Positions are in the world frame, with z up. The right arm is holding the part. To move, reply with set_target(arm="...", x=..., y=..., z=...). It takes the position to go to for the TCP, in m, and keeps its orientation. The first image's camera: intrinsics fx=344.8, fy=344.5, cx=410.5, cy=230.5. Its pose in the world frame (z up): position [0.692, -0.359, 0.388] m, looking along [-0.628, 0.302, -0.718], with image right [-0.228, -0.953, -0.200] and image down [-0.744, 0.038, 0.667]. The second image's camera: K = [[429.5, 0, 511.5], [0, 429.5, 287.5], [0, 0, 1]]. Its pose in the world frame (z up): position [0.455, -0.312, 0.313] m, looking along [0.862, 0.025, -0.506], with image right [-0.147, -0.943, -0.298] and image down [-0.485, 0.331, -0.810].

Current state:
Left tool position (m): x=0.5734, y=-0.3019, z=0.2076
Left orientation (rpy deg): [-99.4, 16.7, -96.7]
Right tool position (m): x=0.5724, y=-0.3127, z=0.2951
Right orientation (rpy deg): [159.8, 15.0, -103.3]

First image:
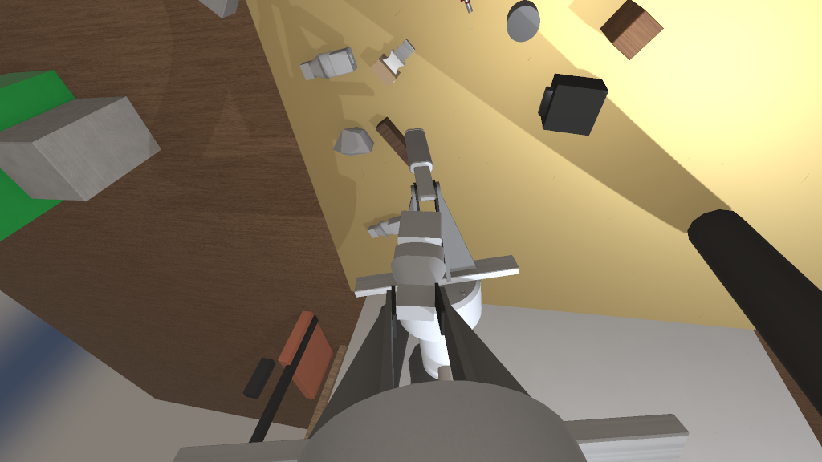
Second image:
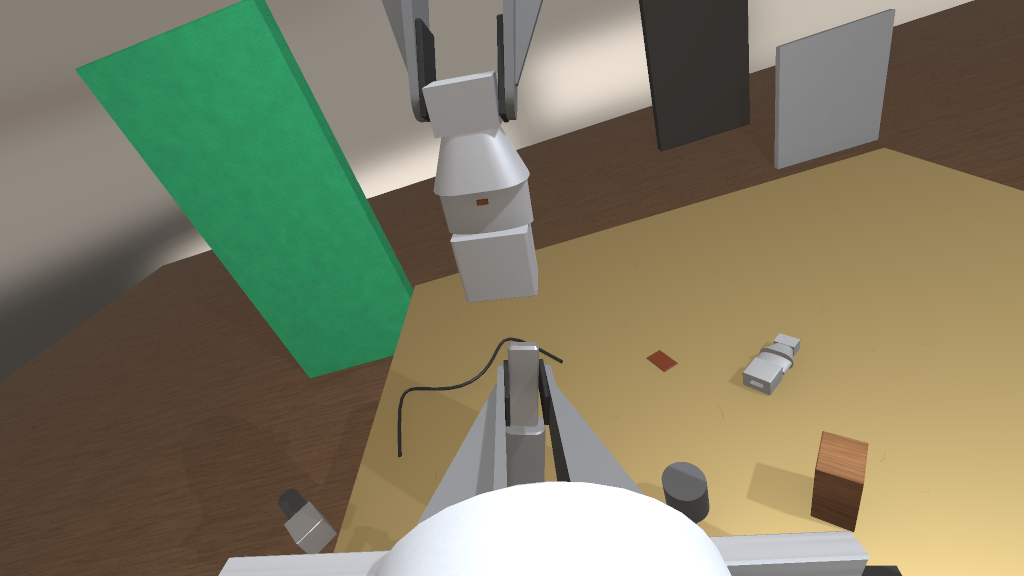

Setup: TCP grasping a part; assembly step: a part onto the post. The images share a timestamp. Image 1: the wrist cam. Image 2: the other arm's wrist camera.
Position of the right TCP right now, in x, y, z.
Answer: x=0.5724, y=-0.3127, z=0.2951
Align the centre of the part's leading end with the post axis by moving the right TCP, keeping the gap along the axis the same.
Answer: set_target(arm="right", x=0.5710, y=-0.3184, z=0.2935)
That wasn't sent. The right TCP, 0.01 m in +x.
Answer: set_target(arm="right", x=0.5824, y=-0.3127, z=0.2951)
